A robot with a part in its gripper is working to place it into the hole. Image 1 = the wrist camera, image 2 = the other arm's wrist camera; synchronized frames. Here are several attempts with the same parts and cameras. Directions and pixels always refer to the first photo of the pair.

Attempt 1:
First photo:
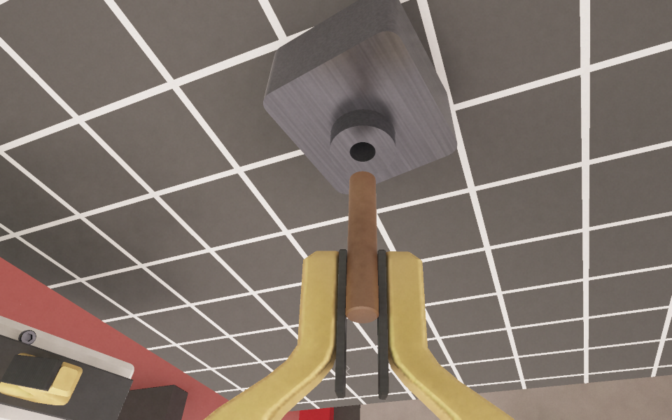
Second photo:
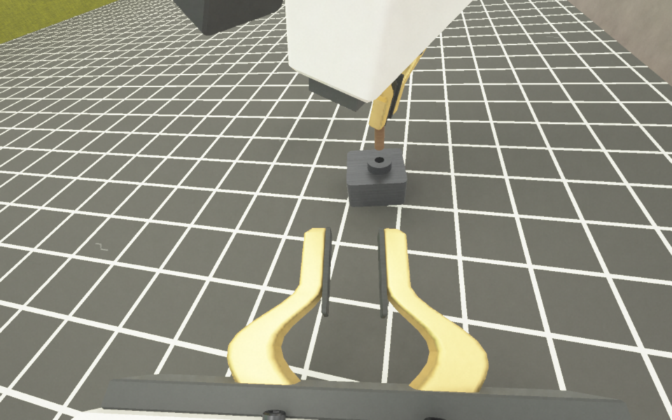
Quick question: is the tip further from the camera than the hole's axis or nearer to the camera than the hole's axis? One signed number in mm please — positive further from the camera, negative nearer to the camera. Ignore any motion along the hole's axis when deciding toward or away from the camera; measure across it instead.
-0.1
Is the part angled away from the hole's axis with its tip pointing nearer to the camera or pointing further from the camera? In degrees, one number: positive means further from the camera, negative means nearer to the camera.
0
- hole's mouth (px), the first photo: (362, 152)

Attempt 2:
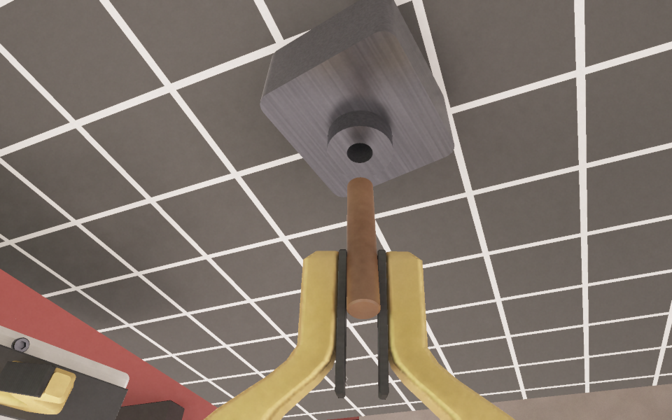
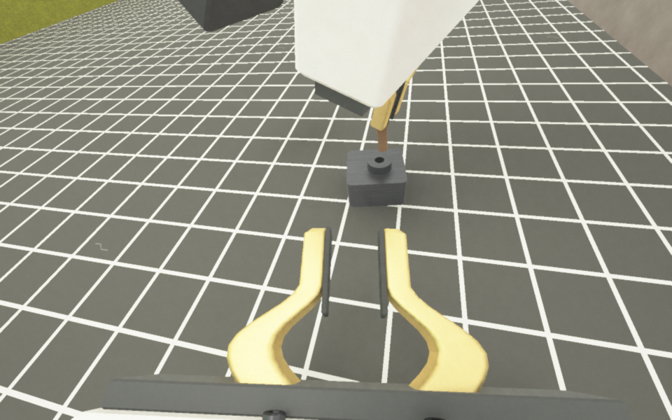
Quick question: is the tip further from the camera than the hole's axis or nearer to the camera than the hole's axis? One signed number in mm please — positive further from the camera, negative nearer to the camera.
2.4
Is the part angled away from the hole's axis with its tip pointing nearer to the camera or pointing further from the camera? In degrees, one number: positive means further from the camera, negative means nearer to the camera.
4
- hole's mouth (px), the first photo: (359, 153)

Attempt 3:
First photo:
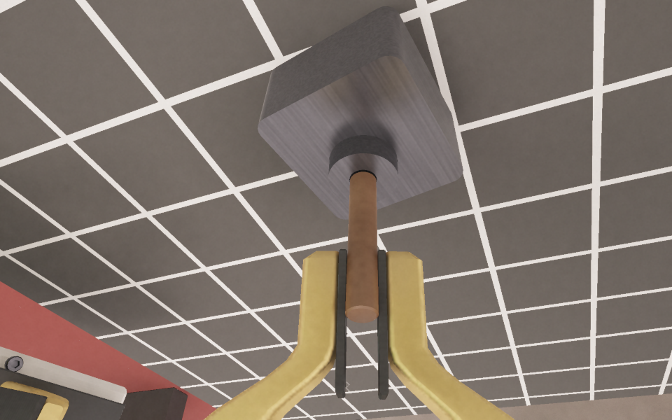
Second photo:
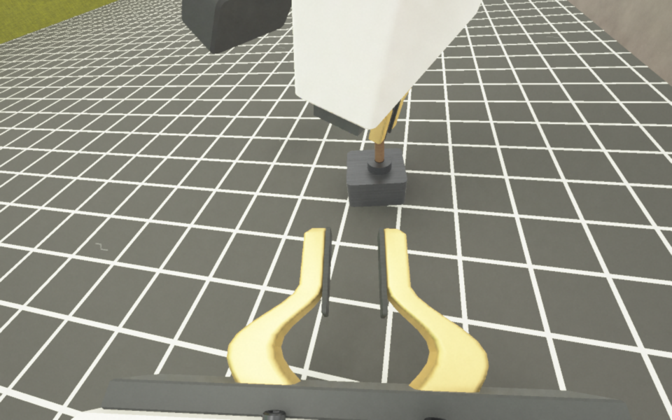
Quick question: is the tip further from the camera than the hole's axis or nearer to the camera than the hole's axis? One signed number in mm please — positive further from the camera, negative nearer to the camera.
0.0
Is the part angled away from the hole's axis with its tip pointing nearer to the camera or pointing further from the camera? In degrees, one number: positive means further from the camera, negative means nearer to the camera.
0
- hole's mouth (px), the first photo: (363, 179)
